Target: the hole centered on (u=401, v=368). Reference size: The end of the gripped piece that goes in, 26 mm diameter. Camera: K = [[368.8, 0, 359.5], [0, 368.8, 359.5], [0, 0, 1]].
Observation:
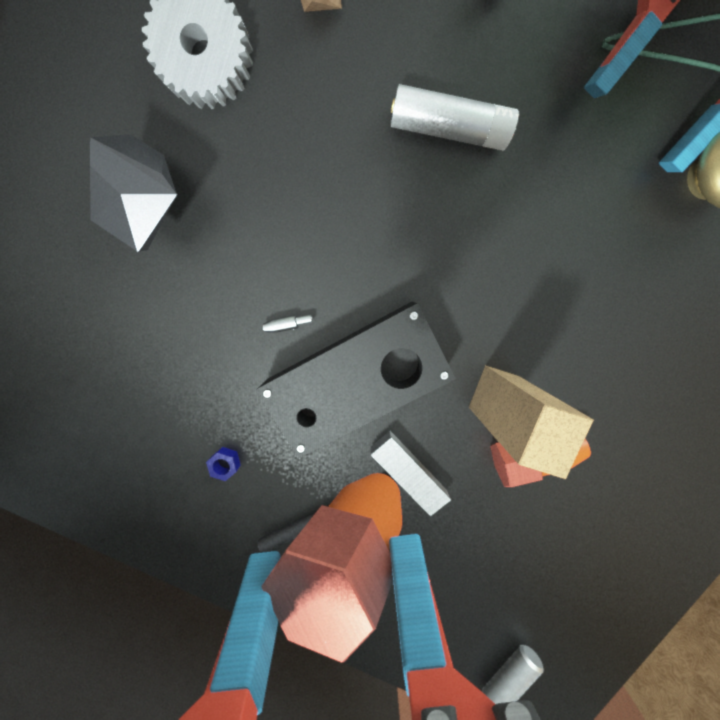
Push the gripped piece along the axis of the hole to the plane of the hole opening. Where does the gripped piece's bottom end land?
(374, 416)
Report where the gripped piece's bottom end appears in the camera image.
(380, 491)
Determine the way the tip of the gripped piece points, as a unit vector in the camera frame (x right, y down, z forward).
[0.35, -0.20, 0.91]
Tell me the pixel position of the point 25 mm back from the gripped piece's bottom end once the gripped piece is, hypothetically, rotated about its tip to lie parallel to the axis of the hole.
(384, 532)
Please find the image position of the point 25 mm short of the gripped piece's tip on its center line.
(358, 530)
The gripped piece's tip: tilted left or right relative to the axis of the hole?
Right
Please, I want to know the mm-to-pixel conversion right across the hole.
1.6
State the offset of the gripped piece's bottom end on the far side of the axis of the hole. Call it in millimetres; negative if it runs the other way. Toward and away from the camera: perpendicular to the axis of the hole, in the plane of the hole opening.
26.7
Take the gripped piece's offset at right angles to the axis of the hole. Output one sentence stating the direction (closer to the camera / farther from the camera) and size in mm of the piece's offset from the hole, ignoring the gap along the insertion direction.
The piece is 26.7 mm farther from the camera.
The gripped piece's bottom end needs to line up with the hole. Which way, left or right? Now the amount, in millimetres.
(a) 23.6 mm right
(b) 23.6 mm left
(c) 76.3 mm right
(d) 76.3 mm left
a
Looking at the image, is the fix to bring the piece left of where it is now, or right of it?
The fix is to bring it right.
